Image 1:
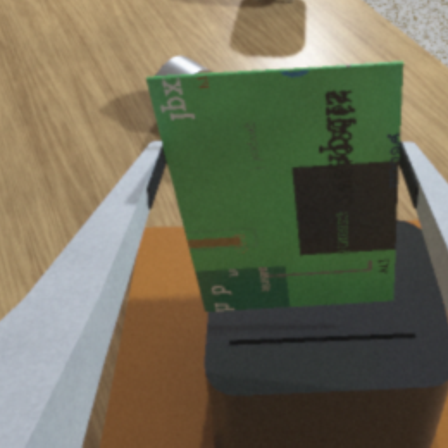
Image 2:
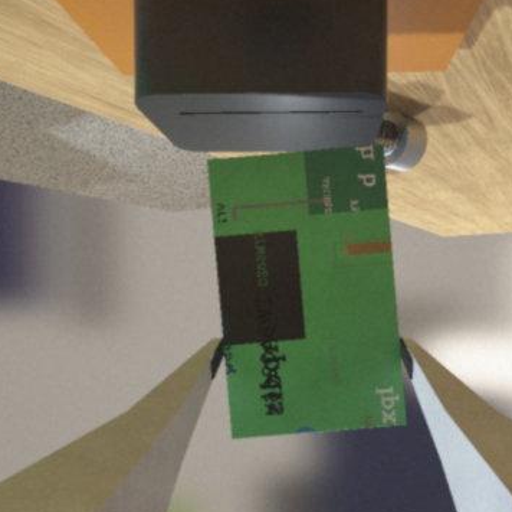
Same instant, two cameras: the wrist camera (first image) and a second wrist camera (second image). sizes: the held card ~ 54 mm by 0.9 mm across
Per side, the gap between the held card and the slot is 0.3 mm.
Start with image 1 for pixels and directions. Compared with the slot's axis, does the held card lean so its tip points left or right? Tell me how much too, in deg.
5° right
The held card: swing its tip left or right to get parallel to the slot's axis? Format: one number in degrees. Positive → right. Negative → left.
-5
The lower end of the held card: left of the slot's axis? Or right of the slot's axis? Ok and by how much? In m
0.0075 m left
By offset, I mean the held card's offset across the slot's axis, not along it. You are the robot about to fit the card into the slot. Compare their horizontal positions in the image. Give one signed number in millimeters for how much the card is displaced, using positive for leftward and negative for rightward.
+7.5 mm
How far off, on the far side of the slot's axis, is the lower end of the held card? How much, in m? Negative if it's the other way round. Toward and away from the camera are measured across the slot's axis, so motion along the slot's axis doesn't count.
+0.0035
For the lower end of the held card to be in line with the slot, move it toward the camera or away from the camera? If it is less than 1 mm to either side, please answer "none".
Toward
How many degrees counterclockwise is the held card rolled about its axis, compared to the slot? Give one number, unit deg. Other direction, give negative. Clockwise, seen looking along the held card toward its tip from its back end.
-1
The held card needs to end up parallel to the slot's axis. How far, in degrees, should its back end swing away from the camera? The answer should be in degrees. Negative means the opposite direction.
+1
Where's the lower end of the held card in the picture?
(299, 305)
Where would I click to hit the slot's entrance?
(323, 339)
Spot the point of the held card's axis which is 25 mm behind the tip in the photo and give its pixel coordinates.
(293, 251)
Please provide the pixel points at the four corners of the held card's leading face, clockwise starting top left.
(210, 309), (388, 298), (388, 301), (209, 312)
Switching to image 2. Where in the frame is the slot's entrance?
(270, 112)
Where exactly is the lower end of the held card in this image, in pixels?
(295, 152)
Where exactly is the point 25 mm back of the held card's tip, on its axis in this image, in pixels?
(302, 234)
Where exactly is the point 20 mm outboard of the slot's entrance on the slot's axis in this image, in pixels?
(270, 180)
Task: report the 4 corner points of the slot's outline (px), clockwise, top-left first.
(181, 112), (360, 110), (360, 112), (182, 114)
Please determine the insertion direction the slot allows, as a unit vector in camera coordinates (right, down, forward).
[0.00, -1.00, -0.03]
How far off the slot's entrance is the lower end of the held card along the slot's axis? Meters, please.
0.0105 m
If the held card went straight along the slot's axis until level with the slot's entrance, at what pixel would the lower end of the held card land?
(295, 117)
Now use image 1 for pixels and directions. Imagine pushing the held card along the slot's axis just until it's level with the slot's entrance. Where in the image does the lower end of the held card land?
(298, 326)
